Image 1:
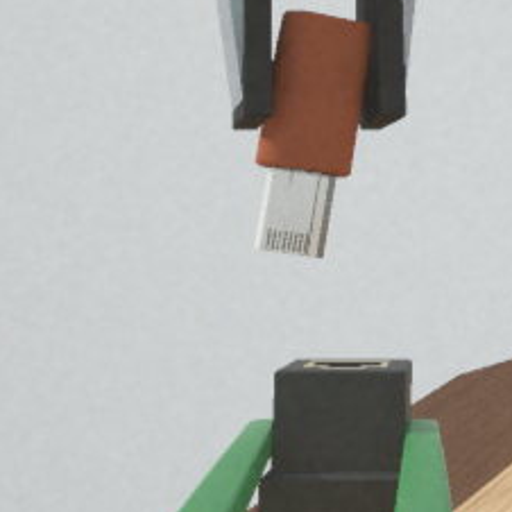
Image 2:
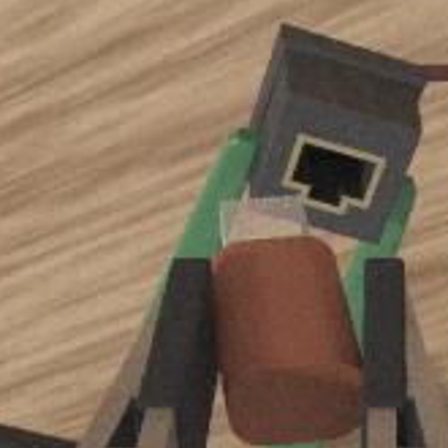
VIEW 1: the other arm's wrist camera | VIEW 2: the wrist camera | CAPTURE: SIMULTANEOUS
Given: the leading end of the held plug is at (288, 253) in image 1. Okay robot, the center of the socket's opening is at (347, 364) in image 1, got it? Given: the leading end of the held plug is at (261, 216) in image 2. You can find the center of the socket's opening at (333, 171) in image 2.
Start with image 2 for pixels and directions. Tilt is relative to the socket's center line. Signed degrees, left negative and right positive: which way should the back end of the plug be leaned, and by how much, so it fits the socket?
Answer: -7°

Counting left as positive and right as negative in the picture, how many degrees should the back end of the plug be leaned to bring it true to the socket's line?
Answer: 7°

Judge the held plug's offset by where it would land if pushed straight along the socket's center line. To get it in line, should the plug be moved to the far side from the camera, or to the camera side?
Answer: To the far side from the camera, 3 mm.

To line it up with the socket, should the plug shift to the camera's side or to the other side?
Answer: the other side

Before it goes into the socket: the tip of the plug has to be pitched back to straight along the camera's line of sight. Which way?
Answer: Away from the lens

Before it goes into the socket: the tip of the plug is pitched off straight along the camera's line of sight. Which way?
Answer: Toward the lens

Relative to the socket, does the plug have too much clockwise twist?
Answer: No.

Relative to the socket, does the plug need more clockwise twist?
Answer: Yes.

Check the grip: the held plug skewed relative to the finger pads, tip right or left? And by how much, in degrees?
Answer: 10° left
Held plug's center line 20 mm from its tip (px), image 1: (306, 144)
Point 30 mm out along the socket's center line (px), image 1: (352, 194)
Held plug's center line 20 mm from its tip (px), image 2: (276, 294)
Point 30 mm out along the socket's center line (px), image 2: (338, 271)
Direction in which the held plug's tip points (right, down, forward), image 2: [-0.17, -0.59, 0.79]
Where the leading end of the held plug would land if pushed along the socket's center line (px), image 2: (263, 156)
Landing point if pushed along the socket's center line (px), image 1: (283, 364)

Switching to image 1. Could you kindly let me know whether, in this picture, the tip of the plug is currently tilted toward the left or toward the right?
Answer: The tip is tilted toward the left.

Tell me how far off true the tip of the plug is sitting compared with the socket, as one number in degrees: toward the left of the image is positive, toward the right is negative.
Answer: 7°
